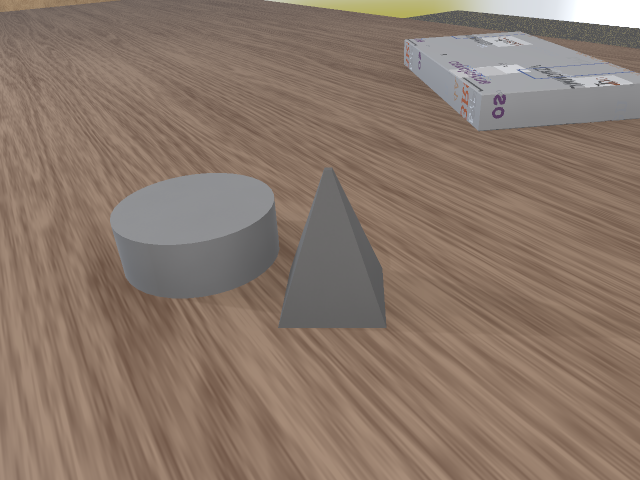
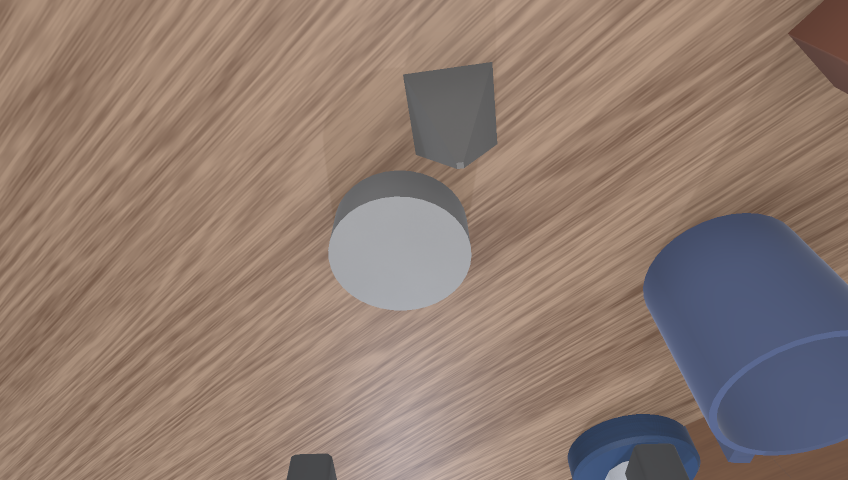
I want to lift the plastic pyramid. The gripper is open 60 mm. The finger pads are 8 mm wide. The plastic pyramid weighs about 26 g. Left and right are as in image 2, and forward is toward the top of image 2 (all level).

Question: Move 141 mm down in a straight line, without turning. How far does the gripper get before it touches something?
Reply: All the way
